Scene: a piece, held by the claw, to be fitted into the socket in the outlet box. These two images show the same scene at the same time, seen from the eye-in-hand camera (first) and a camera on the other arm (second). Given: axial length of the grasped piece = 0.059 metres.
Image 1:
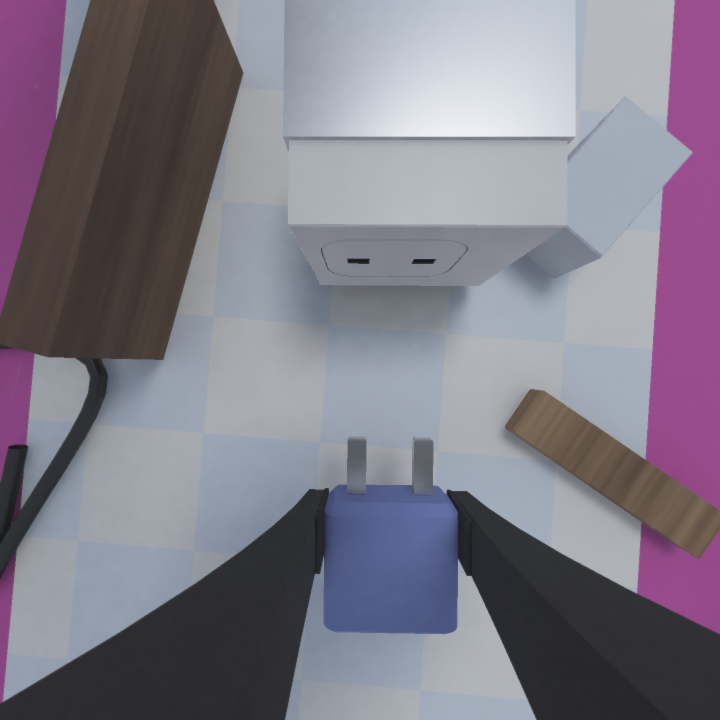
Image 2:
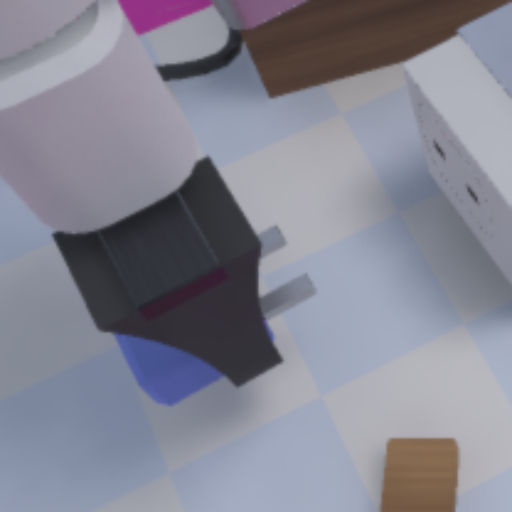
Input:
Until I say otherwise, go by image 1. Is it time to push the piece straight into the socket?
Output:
Yes. It's lined up and straight, so slide it straight in.
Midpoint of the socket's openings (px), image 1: x=391, y=261
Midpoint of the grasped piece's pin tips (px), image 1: x=389, y=438
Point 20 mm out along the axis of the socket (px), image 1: x=390, y=320
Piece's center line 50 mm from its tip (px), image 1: x=388, y=587
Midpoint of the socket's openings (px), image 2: x=455, y=171
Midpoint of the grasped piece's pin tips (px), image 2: x=296, y=258
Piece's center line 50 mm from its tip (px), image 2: x=153, y=336
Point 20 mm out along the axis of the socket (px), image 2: x=403, y=200
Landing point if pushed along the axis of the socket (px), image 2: x=455, y=172
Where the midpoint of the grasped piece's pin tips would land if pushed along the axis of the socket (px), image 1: x=391, y=261
